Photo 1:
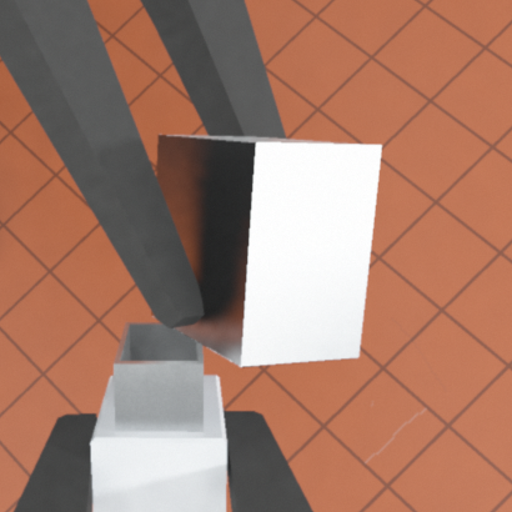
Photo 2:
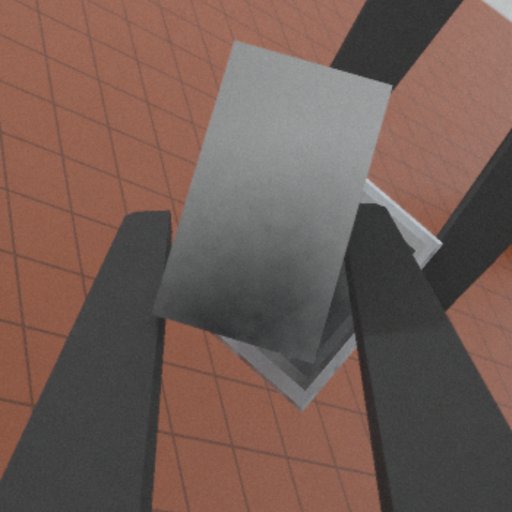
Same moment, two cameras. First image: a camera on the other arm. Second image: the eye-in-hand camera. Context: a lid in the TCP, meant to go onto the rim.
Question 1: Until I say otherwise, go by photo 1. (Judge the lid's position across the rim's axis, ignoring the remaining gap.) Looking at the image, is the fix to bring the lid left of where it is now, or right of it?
The fix is to bring it left.
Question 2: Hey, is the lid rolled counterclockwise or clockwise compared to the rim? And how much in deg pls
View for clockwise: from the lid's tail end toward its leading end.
24 deg counterclockwise
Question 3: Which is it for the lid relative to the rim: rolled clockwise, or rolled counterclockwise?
counterclockwise
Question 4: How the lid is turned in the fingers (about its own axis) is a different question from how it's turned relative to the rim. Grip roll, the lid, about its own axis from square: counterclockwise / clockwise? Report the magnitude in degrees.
18 deg clockwise
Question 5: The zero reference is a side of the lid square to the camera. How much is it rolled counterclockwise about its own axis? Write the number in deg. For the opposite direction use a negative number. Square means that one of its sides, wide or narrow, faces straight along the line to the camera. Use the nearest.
29
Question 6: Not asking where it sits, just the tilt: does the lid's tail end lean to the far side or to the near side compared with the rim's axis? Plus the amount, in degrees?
0 deg
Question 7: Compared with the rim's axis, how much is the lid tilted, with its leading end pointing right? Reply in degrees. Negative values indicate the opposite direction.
-3
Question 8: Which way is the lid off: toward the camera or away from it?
Toward the camera, 2 mm.
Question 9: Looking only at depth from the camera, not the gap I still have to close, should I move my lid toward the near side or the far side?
Toward the far side.
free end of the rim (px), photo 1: (161, 341)
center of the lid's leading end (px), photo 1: (246, 336)
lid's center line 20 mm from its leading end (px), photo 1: (255, 209)
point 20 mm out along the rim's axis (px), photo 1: (160, 217)
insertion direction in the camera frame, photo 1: [0.02, 0.96, 0.28]
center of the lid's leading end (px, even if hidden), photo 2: (270, 214)
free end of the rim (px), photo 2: (331, 287)
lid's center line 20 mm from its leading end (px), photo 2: (272, 204)
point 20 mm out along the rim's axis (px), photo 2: (349, 293)
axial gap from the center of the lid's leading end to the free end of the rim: 1 mm
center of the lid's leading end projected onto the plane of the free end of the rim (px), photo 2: (269, 214)
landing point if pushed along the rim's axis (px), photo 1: (246, 344)
